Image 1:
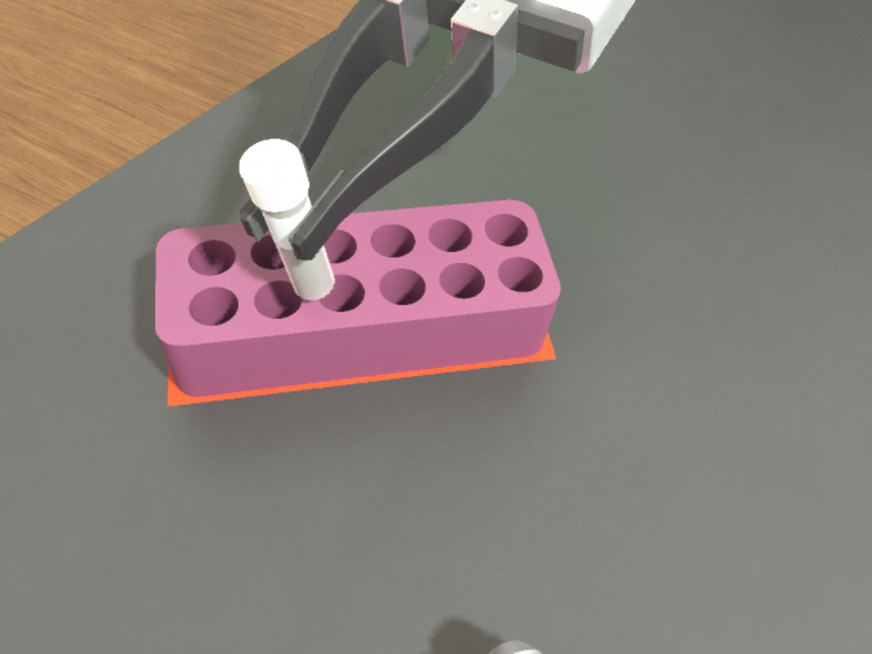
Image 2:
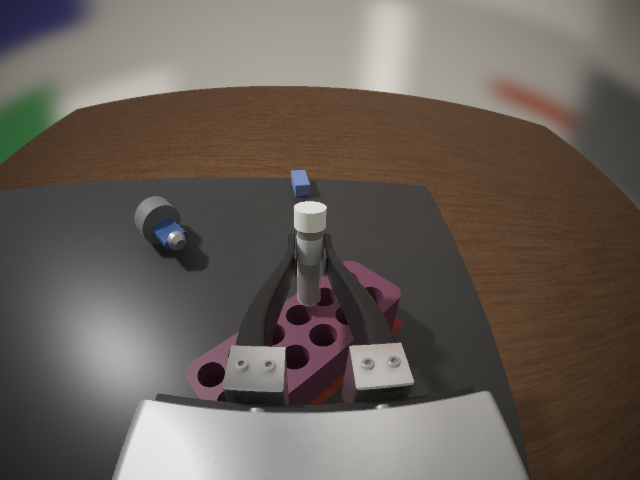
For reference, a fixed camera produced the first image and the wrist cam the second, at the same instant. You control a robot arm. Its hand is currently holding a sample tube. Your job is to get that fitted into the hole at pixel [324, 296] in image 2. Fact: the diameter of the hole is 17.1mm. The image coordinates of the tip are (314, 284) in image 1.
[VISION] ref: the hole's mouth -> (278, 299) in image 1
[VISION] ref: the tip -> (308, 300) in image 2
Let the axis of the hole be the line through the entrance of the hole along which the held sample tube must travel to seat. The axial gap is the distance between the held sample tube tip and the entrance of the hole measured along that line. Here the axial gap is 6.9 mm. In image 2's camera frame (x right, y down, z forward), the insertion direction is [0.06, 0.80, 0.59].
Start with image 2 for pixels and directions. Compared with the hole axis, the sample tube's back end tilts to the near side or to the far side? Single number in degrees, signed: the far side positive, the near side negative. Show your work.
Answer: If it were straight, the sample tube would be seen about 42° from end-on
It's seen about 50° from end-on
Its back end leans 50 - 42 = 8° to the far side, so its tip points to the near side
So: 8
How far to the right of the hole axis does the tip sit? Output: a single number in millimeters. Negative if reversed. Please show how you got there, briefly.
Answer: Tip at (308, 300), hole at (324, 296)
Gap along the axis ≈ 6.9 mm
Pushed straight in, it lands at (309, 306)
Its miss has a component of 15.2 px left
Scale that way ≈ 1.5 px/mm
Offset = 15.2 / 1.5 = 10.1 mm
So: -10.1
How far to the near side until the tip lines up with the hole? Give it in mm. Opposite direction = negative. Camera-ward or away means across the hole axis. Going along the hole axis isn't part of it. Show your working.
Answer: Image 2: tip at (308, 300), hole at (324, 296)
Image 1: tip at (314, 284), hole at (278, 299)
Let g be the gap along the axis, d the offset away from image 2's camera, and s the offset to the right in image 2
s ≈ -10.2 mm
In image 2 it looks -1.8 mm out along the axis: 0.67 g + 0.74 d + 0.03 s = -1.8
In image 1 it looks 3.6 mm out along the axis: 0.61 g - 0.58 d + 0.54 s = 3.6
Solving: g = 7.0 mm, d = -8.3 mm
So: -8.3
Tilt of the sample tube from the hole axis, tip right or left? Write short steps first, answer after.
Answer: Tip at (308, 300)
50 mm back along its center line: (309, 229)
If it were straight, that would be at (303, 237)
The difference has a component of 6.7 px right
At about 1.84 px/mm, that's 6.7 / 1.84 = 3.6 mm
Its back end leans asin(3.6 / 50) = 4° that way, so its tip points left
So: Left
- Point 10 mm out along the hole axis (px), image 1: (275, 282)
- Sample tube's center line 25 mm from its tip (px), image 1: (299, 242)
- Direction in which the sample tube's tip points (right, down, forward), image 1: [0.07, 0.50, 0.87]
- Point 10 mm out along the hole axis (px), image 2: (323, 286)
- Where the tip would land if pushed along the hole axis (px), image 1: (315, 296)
